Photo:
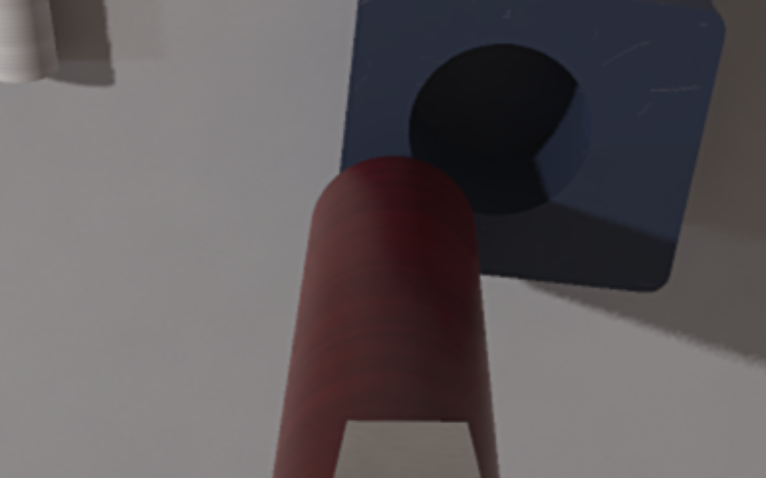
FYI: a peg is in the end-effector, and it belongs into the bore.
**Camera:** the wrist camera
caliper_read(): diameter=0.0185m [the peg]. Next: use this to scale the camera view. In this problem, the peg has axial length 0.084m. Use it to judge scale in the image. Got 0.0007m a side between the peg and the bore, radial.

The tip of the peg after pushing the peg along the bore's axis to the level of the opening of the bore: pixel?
(393, 229)
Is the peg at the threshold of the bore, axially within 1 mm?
Yes
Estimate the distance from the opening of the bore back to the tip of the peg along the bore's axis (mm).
0.6
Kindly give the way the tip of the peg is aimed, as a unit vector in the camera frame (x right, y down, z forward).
[0.00, -0.45, 0.89]
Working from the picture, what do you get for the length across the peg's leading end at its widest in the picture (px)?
149
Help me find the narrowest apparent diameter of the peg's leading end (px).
137
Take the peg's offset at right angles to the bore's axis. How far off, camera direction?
11.0 mm too far from the camera.
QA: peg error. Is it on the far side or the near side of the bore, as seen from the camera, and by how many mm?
Far side, 11.0 mm
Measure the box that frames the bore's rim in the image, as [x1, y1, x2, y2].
[408, 43, 591, 215]
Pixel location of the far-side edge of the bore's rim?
(502, 215)
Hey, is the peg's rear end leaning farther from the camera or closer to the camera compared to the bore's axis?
Closer
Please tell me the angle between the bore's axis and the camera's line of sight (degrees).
22.1
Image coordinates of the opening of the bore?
(499, 131)
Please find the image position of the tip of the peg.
(392, 231)
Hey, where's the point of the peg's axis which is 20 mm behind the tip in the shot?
(390, 307)
